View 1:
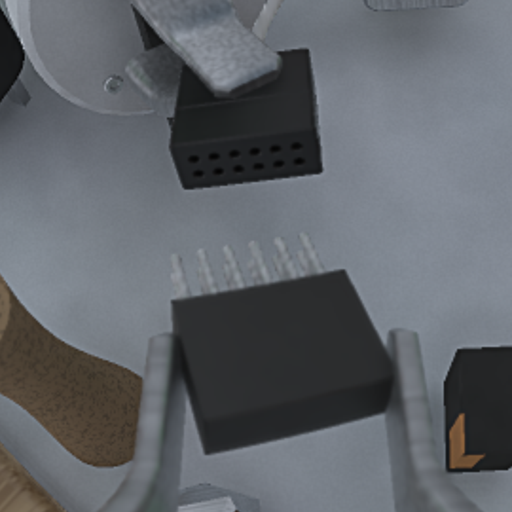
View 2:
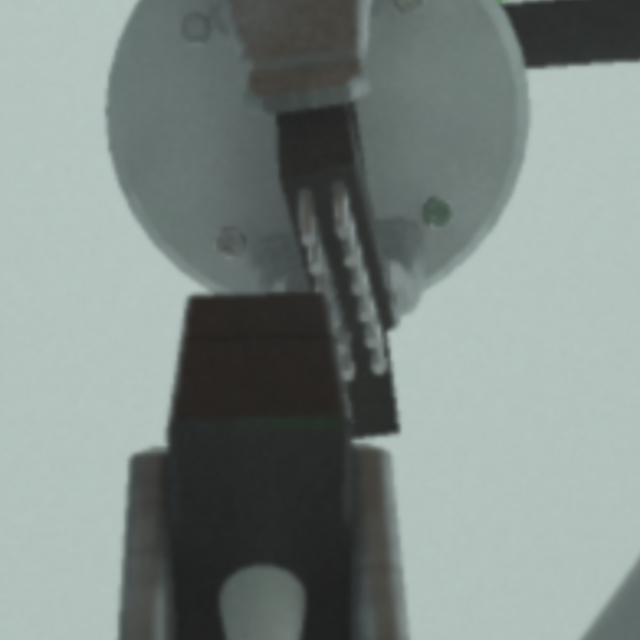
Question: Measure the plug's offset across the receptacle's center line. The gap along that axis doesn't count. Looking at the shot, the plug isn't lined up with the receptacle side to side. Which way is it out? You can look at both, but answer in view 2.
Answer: Right

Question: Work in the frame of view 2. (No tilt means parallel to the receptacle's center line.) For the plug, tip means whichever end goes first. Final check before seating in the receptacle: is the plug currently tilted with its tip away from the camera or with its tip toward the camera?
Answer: It is tilted with its tip 16.6° away from the camera.

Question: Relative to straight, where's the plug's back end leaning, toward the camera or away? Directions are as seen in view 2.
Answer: It's leaning toward the camera.

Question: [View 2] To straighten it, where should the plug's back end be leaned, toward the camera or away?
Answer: It should be leaned away from the camera.
